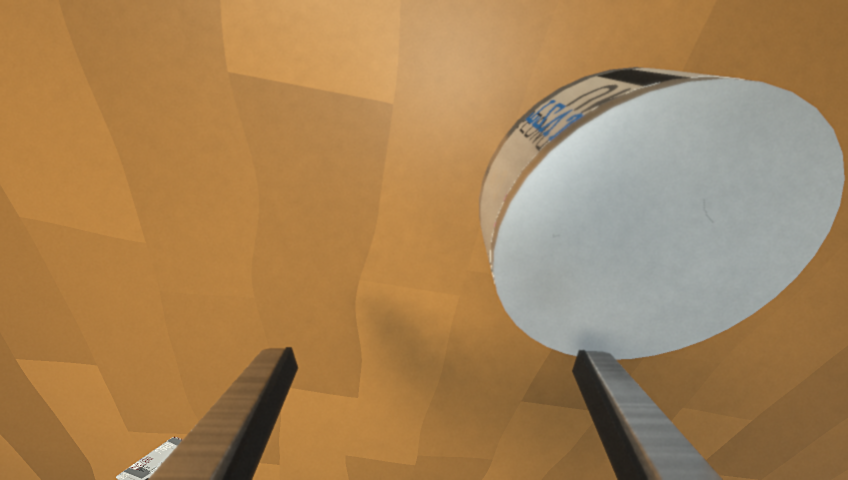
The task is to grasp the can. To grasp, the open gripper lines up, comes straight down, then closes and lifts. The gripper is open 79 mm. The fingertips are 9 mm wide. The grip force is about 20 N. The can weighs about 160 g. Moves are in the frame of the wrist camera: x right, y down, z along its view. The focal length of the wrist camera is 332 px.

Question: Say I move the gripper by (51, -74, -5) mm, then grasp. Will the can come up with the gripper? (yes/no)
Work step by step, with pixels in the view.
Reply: Open fingertips: (477, 92) and (776, 88)
Their height above the table: 13 mm
Way in: clear.
The fingers overlap it by 22 mm from their tips.
They only catch its edge, so the first finger pushes it aside.
Answer: no

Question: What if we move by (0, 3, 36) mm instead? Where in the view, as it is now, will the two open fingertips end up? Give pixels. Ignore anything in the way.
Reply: (330, 332) and (532, 333)

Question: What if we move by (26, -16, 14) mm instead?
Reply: (392, 294) and (635, 295)

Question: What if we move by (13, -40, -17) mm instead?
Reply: (321, 212) and (662, 211)

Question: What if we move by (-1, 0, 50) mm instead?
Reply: (338, 316) and (520, 317)
